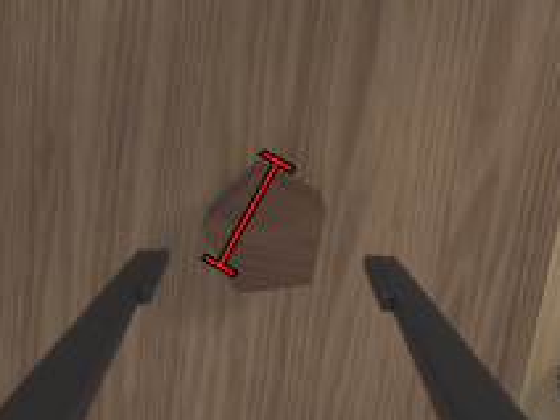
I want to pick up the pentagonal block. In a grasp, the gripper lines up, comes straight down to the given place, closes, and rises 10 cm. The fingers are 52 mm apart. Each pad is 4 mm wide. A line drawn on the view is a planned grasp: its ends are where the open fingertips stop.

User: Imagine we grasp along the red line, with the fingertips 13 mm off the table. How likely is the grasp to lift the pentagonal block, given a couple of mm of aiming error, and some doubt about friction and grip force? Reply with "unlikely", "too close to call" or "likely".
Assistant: likely
